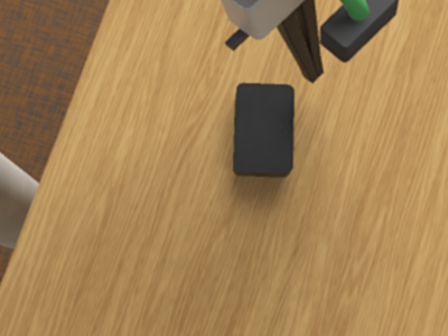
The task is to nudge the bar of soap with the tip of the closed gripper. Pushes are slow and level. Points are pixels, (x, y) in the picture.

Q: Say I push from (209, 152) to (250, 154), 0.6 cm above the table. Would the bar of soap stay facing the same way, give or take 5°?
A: No
